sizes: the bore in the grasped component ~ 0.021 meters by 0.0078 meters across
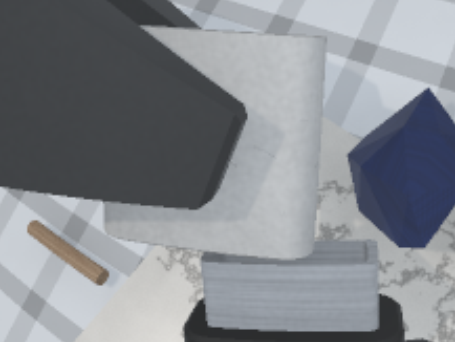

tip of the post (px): (290, 252)
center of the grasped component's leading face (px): (210, 234)
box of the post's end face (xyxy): [197, 238, 379, 264]
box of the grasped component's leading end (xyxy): [95, 207, 316, 263]
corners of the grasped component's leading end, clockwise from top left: (95, 236), (130, 207), (316, 227), (311, 263)
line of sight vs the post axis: 66°
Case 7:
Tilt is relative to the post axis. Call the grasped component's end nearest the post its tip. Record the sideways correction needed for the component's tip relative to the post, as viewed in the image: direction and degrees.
Right, 5°
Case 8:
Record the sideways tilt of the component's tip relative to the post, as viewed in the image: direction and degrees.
Left, 5°
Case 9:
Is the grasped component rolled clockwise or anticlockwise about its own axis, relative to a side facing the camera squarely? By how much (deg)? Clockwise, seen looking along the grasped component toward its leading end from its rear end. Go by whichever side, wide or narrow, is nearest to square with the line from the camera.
clockwise, 13°
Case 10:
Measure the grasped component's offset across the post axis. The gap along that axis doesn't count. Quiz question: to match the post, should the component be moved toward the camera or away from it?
Toward it
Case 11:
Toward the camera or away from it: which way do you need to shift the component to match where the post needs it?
Toward
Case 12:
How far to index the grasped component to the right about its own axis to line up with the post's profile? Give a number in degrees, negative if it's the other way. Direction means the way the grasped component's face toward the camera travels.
-2
